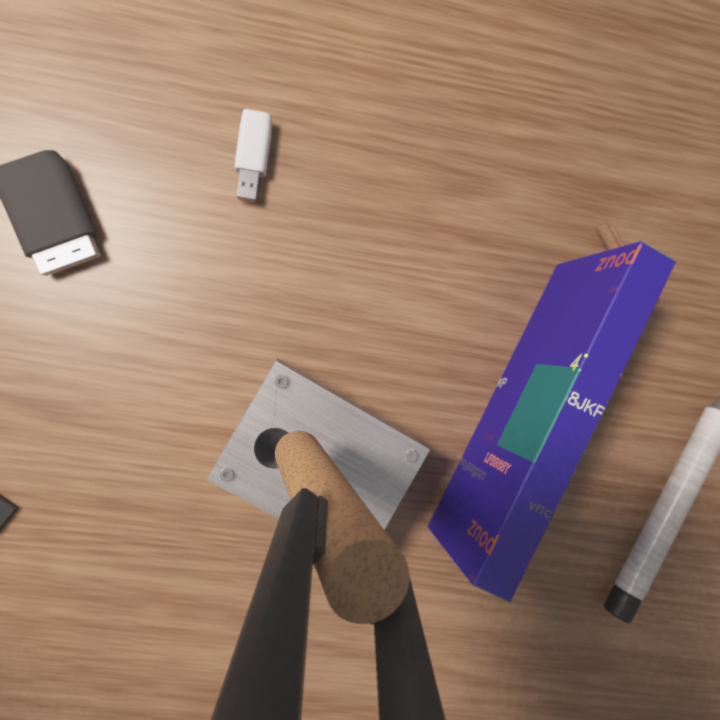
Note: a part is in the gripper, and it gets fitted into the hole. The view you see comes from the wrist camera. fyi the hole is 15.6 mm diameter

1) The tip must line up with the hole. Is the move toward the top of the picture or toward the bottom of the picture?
Down
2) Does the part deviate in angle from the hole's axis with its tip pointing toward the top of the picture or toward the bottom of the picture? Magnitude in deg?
Up, 3°
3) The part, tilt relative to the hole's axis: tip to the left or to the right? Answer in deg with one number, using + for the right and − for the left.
-6
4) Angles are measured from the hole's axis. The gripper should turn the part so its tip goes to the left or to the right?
So the tip goes to the right.
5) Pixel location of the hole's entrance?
(274, 448)
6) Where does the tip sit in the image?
(298, 453)
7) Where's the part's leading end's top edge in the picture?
(298, 430)
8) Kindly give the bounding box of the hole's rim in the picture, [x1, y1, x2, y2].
[253, 427, 295, 468]
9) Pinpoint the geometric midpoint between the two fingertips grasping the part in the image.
(344, 530)
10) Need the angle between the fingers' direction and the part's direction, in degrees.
21°
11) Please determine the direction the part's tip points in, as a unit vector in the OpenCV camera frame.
[-0.23, -0.08, 0.97]
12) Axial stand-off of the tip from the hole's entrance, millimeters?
Can't tell exactly when looking along the axis: about 15 to 37 mm. A look from the side would settle it.
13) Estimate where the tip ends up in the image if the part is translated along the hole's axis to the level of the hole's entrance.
(295, 434)
